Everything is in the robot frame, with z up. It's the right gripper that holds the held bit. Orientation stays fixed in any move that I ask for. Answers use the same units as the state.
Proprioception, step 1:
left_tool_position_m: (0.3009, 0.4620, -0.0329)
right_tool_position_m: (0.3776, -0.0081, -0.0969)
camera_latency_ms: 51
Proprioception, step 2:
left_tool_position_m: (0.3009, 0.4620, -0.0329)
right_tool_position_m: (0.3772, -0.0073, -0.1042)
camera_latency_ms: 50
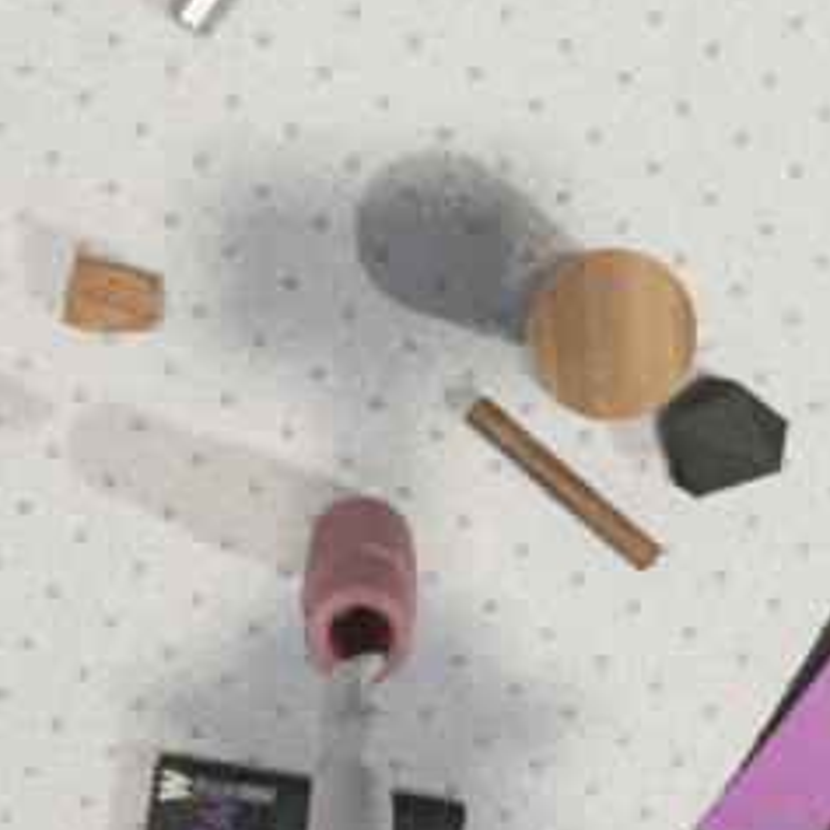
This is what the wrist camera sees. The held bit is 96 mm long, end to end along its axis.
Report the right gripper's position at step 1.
(0.3776, -0.0081, -0.0969)
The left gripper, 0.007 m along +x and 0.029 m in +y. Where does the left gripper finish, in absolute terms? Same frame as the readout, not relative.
(0.3079, 0.4910, -0.0329)
